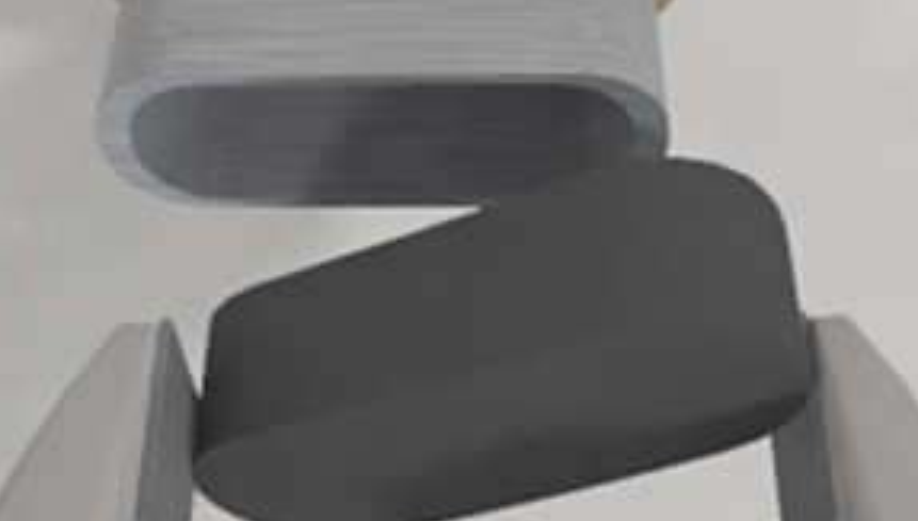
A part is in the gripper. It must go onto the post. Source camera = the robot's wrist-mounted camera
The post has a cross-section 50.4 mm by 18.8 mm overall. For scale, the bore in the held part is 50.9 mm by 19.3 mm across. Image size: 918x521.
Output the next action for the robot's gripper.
Turn the part 30° clockwise, as seen from its rear end. Move the part 9 mm to the left and 10 mm toward the viewer. Then push it straight on.
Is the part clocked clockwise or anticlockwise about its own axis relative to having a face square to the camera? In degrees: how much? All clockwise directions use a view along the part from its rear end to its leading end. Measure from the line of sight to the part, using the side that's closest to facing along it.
anticlockwise, 30°
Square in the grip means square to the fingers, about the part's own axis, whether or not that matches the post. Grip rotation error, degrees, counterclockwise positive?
+30°
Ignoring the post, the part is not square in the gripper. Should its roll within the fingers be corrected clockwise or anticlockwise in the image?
Clockwise
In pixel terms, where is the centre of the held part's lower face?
(483, 294)
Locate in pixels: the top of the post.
(379, 145)
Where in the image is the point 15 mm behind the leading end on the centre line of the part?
(484, 445)
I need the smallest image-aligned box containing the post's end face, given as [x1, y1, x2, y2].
[95, 73, 668, 207]
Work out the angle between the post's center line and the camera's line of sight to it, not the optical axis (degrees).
52°
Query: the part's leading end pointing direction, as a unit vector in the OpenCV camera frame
[0.02, -0.72, 0.70]
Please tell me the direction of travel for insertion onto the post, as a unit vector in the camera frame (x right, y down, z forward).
[0.02, -0.72, 0.69]
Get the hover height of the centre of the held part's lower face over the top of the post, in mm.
9 mm
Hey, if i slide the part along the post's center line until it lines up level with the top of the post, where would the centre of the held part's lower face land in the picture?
(483, 213)
